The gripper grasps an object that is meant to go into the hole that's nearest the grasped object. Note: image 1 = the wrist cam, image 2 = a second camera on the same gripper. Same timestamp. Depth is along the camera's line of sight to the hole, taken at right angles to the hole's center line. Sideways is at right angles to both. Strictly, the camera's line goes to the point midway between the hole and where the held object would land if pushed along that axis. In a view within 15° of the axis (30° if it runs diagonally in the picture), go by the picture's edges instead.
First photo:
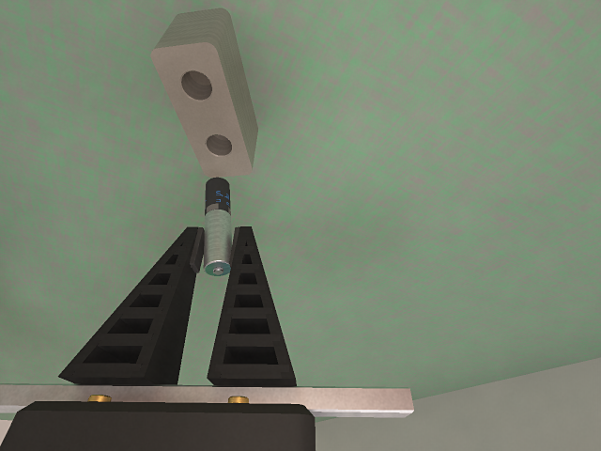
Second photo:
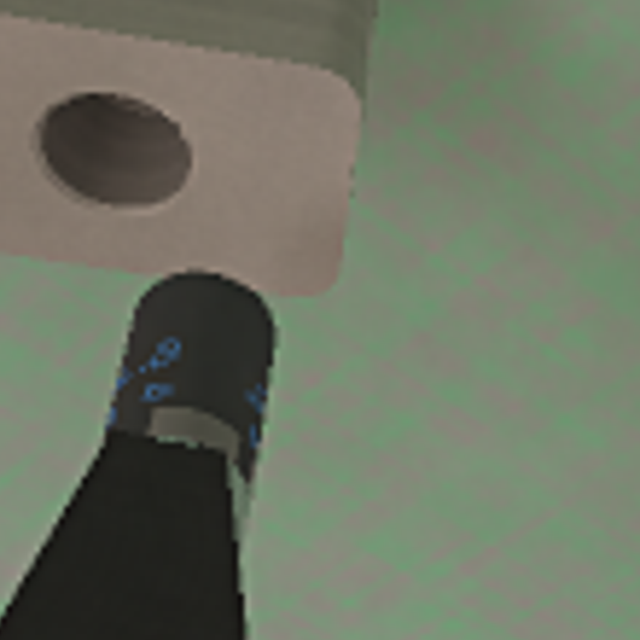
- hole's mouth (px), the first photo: (219, 146)
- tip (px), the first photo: (217, 185)
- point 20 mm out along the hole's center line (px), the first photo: (211, 176)
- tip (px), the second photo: (205, 326)
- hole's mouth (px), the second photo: (115, 156)
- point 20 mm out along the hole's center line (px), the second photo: (67, 341)
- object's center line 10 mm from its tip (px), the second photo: (188, 410)
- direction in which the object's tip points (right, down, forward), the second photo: [-0.03, -0.67, 0.74]
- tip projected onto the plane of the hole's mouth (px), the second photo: (234, 183)
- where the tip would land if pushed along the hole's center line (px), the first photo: (223, 162)
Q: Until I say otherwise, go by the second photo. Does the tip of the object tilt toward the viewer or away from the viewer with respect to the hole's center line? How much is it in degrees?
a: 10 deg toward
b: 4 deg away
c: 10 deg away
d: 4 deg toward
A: c
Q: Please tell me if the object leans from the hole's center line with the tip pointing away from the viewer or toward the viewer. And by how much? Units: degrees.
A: 10 deg away
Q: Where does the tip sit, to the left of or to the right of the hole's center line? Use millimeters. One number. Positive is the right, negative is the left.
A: 9.3
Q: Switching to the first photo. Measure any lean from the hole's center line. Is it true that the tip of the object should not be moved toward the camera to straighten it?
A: No
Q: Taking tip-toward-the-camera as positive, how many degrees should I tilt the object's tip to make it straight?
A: 4 degrees
